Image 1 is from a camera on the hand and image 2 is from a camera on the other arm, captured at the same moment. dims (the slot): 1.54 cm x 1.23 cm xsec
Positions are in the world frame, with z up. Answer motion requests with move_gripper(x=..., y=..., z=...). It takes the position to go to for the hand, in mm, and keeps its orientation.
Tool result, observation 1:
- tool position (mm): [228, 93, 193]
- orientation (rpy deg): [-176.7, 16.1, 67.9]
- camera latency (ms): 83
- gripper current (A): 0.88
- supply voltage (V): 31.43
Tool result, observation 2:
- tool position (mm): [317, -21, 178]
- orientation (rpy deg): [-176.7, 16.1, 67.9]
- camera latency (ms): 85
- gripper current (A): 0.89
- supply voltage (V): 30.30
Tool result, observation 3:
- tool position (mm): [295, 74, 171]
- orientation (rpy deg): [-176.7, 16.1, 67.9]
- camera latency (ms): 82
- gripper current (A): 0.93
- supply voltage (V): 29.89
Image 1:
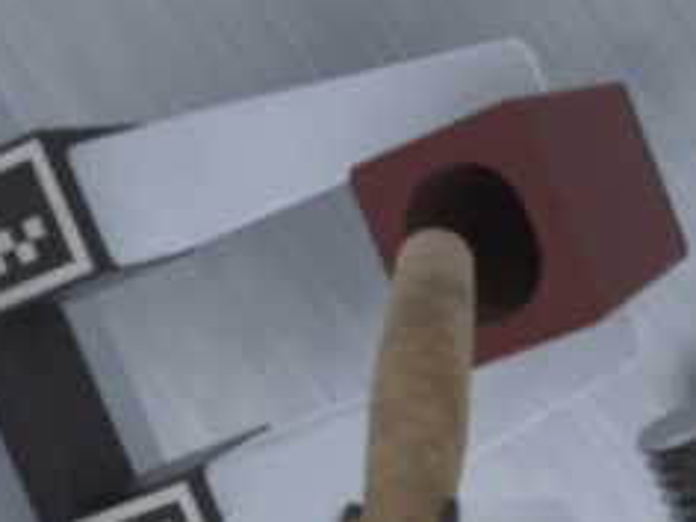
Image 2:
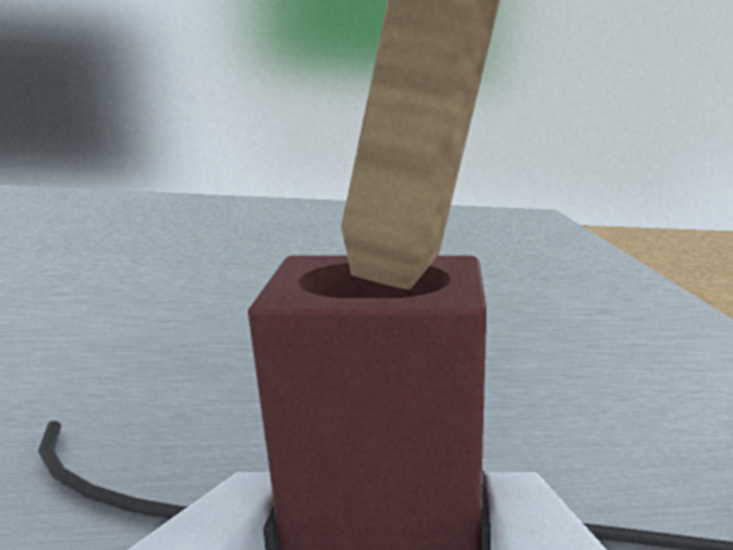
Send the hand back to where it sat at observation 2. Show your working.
Now at [295, 74, 171]
Move by [22, -95, 7]
x: 295 + 22 = 317
y: 74 - 95 = -21
z: 171 + 7 = 178
Answer: move_gripper(x=317, y=-21, z=178)
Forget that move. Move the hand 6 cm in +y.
move_gripper(x=295, y=134, z=171)
